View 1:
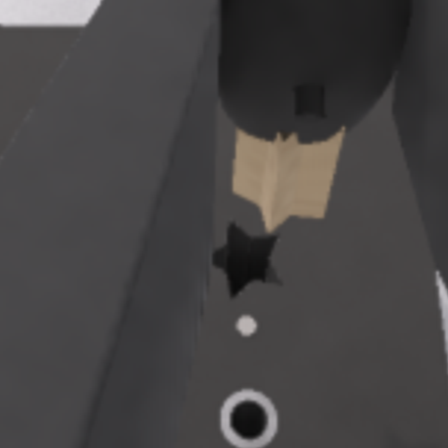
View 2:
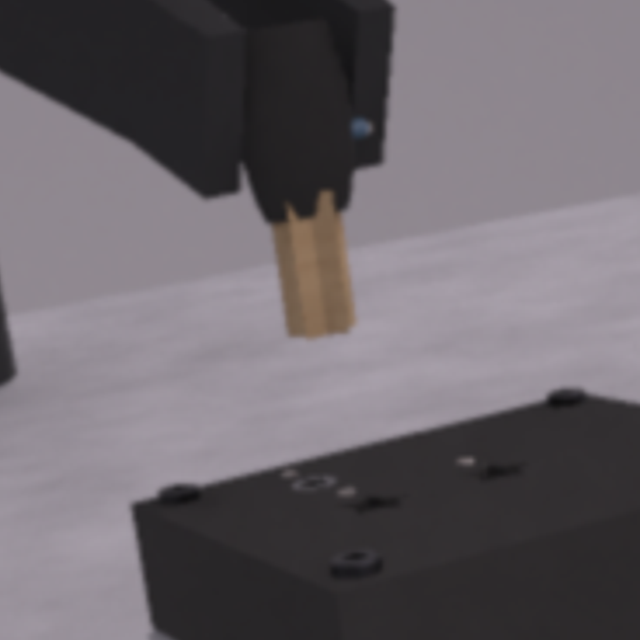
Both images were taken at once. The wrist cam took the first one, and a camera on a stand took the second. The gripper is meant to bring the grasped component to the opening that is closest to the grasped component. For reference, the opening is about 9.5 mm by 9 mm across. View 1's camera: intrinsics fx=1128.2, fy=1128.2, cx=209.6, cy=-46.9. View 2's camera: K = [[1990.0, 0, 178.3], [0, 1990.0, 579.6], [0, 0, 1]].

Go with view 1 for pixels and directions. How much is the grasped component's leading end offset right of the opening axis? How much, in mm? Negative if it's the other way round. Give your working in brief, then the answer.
Bottom at (281, 192), opening at (245, 258)
Gap along the axis ≈ 22.8 mm
Pushed straight in, it lands at (265, 284)
Its miss has a component of 24.3 px right
Scale that way ≈ 8.79 px/mm
Offset = 24.3 / 8.79 = 2.8 mm
Final answer: 2.8
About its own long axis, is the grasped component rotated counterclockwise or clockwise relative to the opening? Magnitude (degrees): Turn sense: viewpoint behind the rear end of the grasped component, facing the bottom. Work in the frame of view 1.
0°
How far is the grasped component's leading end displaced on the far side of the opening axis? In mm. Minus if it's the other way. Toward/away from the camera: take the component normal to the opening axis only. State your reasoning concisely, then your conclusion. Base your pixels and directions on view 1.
View 1: bottom at (281, 192), opening at (245, 258)
View 2: bottom at (324, 332), opening at (374, 503)
Let g be the gap along the axis, d the offset away from view 1's camera, and s the offset to the right in view 1
s ≈ 2.8 mm
In view 1 it looks 6.7 mm out along the axis: 0.4 g + 0.92 d - 0.02 s = 6.7
In view 2 it looks 22.6 mm out along the axis: 0.97 g - 0.23 d - 0.07 s = 22.6
Solving: g = 22.9 mm, d = -2.6 mm
Final answer: -2.6
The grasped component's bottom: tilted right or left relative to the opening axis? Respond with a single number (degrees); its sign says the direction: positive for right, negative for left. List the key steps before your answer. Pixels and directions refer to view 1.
Bottom at (281, 192)
30 mm back along its center line: (310, 12)
If it were straight, that would be at (310, 12)
The difference has a component of 0.0 px right
At about 13.09 px/mm, that's 0.0 / 13.09 = 0.0 mm
Its rear end leans asin(0.0 / 30) = 0° that way
Final answer: 0
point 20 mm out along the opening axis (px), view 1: (255, 176)
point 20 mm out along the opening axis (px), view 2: (353, 352)
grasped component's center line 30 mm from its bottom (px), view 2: (290, 95)
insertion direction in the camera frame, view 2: [0.16, 0.95, 0.26]
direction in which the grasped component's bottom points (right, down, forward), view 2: [0.16, 0.95, 0.26]
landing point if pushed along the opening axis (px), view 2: (347, 503)
